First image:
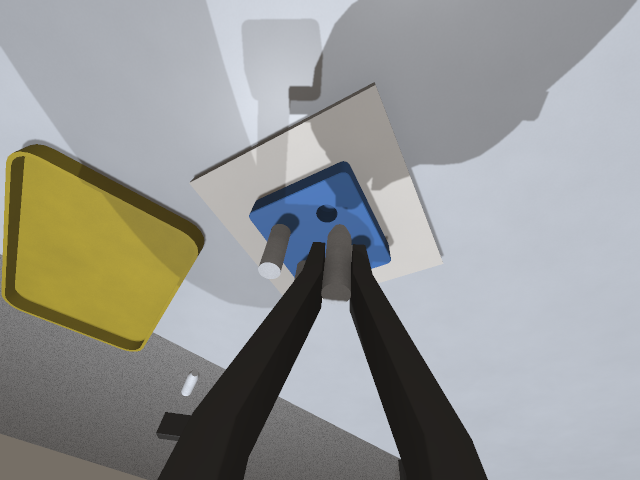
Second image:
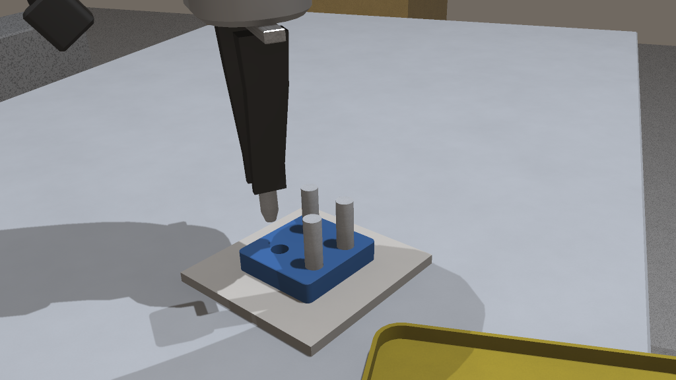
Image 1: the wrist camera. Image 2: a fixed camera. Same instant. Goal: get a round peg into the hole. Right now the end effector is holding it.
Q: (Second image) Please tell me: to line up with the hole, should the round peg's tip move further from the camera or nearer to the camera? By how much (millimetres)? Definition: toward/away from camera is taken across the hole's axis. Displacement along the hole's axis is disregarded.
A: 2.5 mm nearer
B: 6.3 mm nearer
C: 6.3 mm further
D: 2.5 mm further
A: B
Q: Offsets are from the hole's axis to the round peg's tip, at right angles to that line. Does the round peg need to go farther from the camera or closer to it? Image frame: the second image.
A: Closer to the camera, by 6.3 mm.
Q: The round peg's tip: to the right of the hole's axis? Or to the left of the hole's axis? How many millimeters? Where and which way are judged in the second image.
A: left, 4.2 mm
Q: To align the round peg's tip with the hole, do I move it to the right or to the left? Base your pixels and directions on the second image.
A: right
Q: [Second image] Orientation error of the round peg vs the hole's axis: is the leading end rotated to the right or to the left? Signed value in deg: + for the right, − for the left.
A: +2
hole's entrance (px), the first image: (326, 213)
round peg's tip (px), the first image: (339, 230)
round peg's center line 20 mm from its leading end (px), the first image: (338, 256)
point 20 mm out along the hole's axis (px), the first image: (324, 236)
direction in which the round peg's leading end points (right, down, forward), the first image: [0.08, -0.58, 0.81]
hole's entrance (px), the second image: (279, 249)
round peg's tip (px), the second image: (270, 219)
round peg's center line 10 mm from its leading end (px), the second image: (269, 205)
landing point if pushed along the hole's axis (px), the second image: (272, 244)
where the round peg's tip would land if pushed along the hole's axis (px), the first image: (340, 210)
